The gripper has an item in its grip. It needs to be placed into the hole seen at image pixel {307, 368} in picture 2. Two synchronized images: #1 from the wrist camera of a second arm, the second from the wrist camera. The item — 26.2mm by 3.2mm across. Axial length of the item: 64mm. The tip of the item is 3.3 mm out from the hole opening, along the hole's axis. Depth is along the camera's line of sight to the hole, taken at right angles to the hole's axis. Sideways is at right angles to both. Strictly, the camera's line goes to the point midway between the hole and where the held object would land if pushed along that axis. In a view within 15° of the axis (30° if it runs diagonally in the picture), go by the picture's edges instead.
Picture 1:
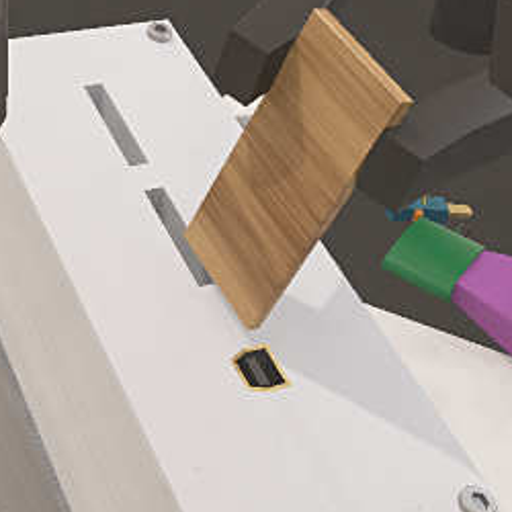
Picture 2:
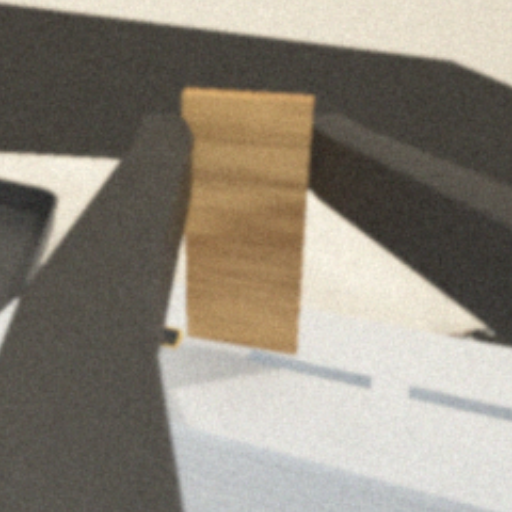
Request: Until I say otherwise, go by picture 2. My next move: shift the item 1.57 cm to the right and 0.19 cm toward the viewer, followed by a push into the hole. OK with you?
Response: Not yet. Tilt the item's tail end 10° away from the viewer, pivoting on its tip. Roll it 4° clockwise, as seen from its tail end. Then make that move, and push it straight in.
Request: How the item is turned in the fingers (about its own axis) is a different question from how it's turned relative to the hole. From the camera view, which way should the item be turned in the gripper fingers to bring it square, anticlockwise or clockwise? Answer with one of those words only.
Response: anticlockwise
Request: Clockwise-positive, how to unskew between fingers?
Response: -20°
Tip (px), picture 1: [219, 280]
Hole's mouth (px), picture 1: [180, 234]
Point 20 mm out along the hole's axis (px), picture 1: [203, 174]
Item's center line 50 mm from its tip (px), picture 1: [326, 109]
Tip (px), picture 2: [241, 342]
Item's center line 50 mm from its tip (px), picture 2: [245, 156]
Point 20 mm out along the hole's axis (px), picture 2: [314, 291]
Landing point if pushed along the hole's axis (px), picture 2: [240, 354]
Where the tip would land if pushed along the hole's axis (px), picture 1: [215, 290]
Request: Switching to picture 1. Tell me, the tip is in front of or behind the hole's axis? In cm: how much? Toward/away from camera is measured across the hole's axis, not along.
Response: In front, 1.09 cm
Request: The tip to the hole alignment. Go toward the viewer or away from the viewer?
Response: Away
